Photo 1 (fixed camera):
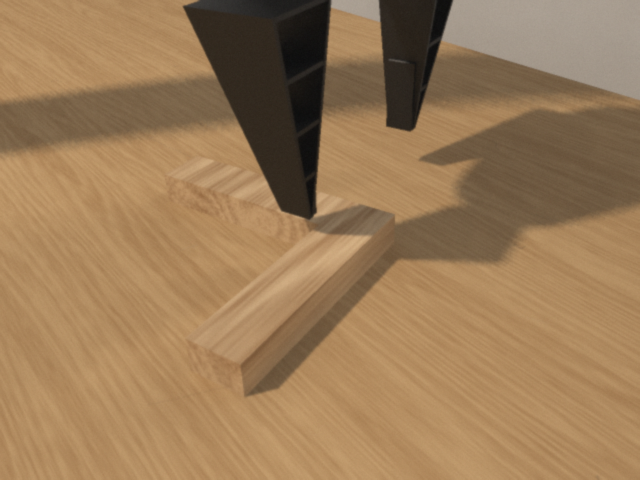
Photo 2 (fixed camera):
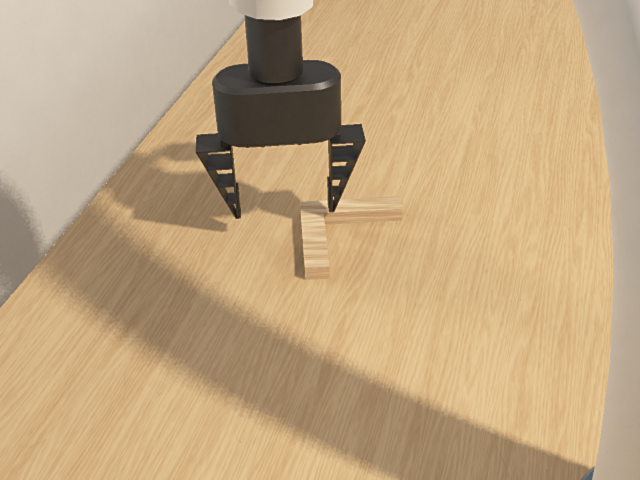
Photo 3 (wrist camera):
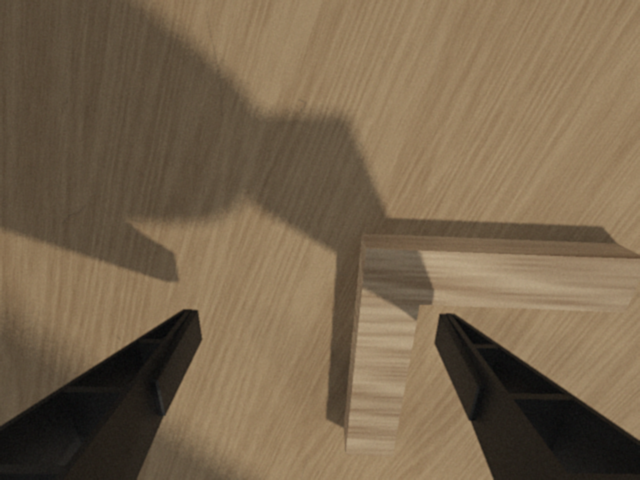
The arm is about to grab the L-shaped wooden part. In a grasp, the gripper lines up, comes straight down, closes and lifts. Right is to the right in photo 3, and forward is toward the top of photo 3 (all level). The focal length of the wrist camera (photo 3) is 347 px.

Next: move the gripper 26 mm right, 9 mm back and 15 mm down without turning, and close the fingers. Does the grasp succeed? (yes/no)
yes

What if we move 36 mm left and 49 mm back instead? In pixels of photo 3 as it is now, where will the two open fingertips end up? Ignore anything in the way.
(132, 417) and (337, 421)

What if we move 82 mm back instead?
(224, 470) and (413, 473)
